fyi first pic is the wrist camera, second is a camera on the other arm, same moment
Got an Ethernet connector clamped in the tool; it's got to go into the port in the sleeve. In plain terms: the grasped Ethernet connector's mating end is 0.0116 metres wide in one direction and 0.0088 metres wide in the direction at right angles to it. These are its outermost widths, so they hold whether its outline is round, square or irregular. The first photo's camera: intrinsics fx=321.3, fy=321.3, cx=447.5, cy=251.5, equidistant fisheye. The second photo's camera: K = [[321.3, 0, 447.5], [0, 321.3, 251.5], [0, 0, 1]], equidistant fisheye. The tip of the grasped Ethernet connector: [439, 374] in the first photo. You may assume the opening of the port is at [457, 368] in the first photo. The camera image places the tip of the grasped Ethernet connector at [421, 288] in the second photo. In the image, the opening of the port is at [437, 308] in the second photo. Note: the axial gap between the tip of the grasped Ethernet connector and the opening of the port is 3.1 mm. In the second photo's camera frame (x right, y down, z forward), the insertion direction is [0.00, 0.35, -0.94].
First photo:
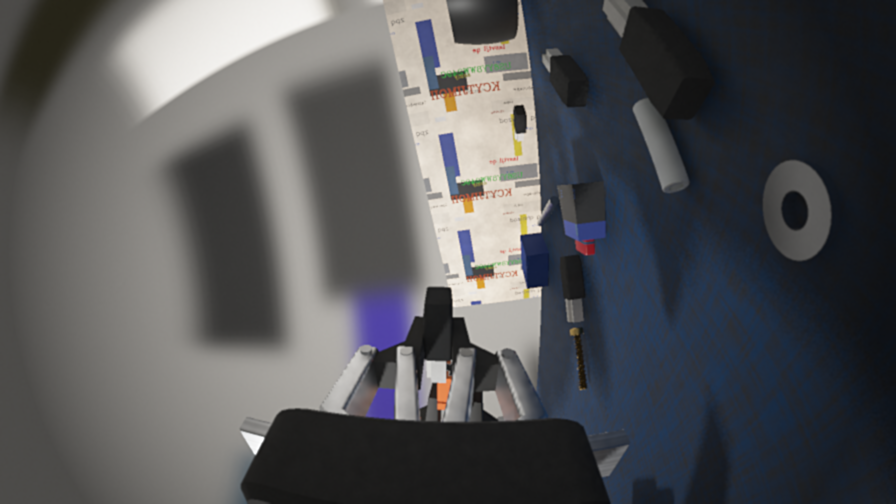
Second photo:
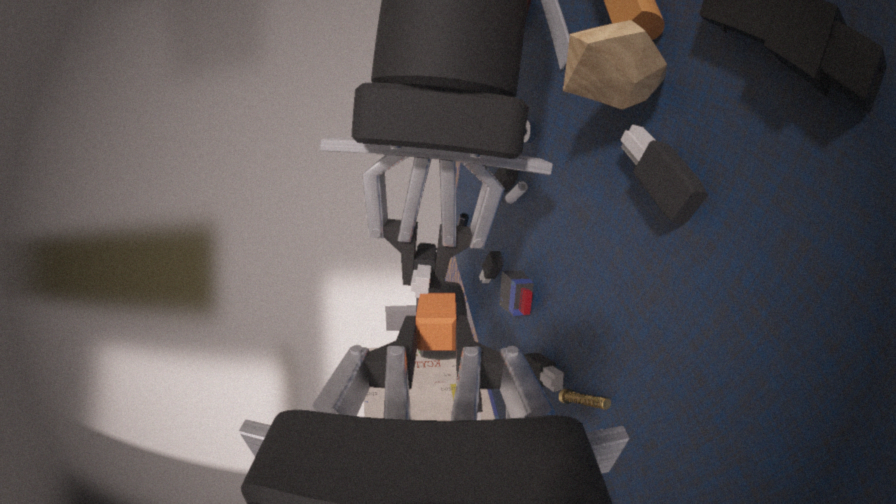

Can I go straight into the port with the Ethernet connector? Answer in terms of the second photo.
Not yet. Turn the Ethernet connector 7° clockwise, as seen from its tail end. Shift the Ethernet connector 9 mm right and 9 mm away from the camera. Then slide it straight in.
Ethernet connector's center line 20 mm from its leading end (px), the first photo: [438, 341]
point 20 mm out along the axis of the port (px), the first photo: [458, 335]
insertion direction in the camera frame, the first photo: [-0.02, 0.95, 0.32]
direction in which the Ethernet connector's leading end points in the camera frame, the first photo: [-0.01, 0.94, 0.35]
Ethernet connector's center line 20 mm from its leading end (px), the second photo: [424, 270]
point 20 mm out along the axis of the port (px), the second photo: [438, 290]
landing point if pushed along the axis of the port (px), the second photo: [421, 291]
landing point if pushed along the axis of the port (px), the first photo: [439, 379]
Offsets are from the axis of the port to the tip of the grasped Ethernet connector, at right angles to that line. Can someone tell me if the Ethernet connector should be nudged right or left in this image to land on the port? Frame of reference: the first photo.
It should be nudged right.
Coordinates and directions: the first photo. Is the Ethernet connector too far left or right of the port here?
left
